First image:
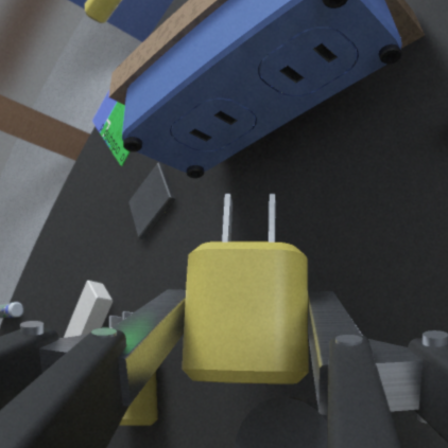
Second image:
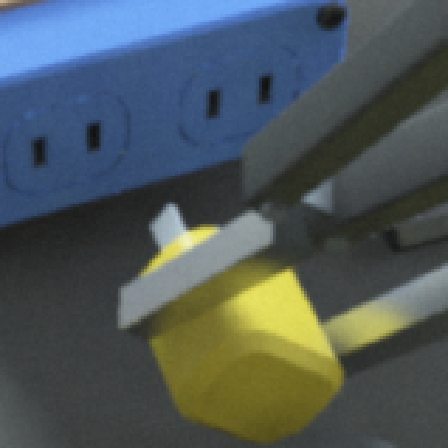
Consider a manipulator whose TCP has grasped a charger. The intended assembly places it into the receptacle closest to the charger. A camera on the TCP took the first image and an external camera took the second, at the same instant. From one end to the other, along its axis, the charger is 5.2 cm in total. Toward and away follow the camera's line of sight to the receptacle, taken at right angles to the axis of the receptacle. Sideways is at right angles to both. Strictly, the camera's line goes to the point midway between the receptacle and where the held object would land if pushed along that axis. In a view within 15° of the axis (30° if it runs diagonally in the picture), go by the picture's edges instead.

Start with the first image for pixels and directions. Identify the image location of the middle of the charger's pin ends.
x=250, y=197
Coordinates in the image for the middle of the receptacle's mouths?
x=212, y=126
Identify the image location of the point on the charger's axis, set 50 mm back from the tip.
x=246, y=373
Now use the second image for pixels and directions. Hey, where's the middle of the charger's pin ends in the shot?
x=185, y=226
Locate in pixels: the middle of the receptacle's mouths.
x=66, y=145
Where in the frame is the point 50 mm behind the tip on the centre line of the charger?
x=261, y=390
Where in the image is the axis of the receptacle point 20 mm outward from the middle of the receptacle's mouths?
x=102, y=201
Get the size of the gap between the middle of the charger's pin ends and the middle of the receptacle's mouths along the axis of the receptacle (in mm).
33 mm
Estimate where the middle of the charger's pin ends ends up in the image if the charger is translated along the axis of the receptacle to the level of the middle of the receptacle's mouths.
x=122, y=134
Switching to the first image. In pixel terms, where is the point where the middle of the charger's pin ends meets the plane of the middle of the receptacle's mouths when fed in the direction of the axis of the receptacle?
x=243, y=110
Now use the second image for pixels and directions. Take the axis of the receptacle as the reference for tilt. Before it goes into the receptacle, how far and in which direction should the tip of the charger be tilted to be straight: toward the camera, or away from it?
4° toward the camera
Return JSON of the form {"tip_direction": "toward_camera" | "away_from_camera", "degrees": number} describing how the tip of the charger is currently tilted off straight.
{"tip_direction": "away_from_camera", "degrees": 4}
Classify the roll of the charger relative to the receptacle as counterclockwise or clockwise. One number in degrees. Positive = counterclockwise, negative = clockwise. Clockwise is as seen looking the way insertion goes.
-39
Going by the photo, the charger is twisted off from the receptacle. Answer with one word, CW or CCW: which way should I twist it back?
CCW
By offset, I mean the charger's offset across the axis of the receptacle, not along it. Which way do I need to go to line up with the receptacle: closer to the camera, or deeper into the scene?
Closer to the camera.
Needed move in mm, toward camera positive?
7 mm
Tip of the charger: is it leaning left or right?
Right.
